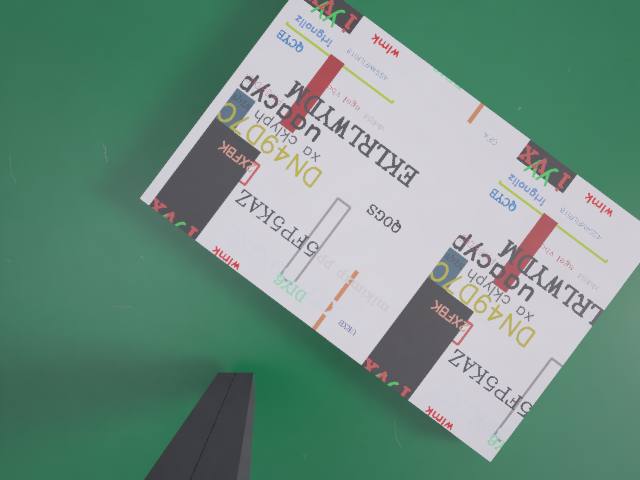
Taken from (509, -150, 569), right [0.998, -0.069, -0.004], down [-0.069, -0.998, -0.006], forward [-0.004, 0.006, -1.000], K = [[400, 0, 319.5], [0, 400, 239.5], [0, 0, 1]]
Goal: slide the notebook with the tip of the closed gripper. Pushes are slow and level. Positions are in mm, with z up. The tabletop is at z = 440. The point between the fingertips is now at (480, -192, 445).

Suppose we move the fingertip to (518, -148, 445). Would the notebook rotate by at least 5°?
Yes.
